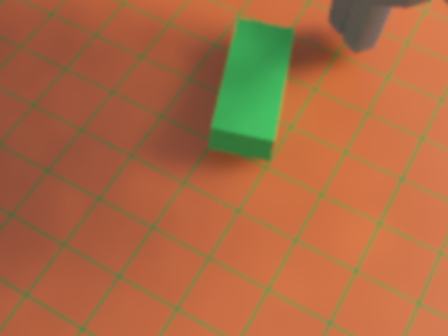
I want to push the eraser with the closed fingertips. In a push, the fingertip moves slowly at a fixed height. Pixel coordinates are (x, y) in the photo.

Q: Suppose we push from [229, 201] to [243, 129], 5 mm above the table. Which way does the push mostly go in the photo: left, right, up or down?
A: up

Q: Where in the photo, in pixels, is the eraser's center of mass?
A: [253, 86]

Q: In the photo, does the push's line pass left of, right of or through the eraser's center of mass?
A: Through it

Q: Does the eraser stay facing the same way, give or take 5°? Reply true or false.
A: true
